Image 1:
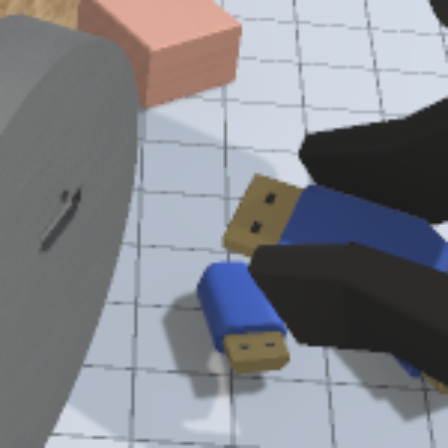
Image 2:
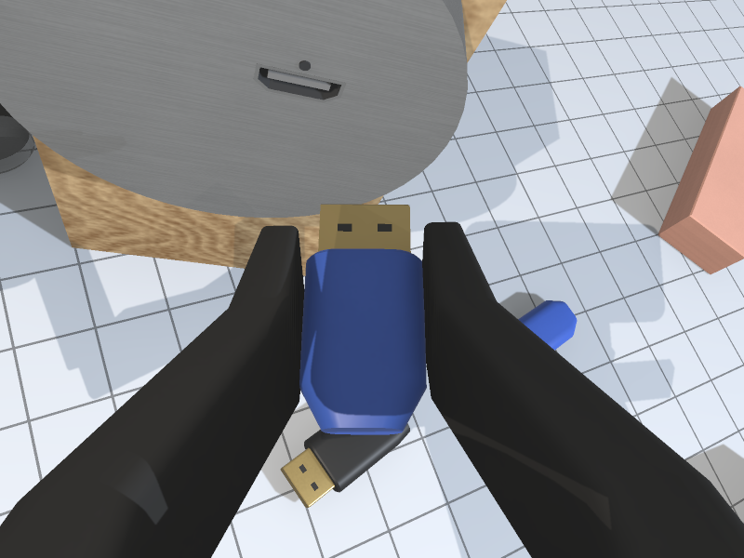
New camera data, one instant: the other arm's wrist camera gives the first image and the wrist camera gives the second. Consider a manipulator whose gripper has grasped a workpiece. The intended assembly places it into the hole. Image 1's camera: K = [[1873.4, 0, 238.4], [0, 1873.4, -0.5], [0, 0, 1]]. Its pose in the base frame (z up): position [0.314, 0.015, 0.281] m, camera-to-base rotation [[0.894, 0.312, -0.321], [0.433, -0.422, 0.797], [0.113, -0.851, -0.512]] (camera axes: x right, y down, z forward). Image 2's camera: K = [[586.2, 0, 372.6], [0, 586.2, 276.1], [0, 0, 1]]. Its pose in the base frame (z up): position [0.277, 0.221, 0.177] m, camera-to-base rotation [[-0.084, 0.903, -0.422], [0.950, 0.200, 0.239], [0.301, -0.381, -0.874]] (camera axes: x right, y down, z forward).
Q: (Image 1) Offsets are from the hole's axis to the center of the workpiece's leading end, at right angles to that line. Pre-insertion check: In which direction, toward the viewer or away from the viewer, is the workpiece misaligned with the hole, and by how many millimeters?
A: Away from the viewer, 6.3 mm
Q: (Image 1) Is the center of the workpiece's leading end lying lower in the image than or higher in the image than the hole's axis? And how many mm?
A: higher, 10.1 mm
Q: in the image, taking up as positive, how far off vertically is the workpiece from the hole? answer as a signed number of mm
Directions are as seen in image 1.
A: +10.1 mm
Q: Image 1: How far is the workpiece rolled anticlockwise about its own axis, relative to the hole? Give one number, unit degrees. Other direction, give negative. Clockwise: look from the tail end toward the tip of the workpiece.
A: 17
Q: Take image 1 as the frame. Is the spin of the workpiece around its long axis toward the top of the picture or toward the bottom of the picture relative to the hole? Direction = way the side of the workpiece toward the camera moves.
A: down
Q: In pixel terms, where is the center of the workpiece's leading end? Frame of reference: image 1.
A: [238, 213]
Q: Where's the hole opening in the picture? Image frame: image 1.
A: [61, 221]
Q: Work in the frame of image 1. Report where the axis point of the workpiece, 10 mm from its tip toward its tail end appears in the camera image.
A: [296, 232]
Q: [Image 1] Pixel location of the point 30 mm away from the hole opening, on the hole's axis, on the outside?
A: [235, 280]
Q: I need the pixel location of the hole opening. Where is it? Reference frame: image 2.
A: [299, 85]
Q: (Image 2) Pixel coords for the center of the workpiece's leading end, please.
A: [365, 210]
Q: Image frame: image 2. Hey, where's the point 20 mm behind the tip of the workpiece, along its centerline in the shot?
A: [363, 329]
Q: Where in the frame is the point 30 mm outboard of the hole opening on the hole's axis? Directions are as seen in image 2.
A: [289, 234]
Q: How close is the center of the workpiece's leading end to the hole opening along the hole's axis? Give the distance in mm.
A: 25.8 mm
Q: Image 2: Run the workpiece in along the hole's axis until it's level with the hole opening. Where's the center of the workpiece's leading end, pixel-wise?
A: [365, 84]
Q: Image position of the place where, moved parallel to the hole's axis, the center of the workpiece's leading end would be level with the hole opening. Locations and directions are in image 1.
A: [92, 165]
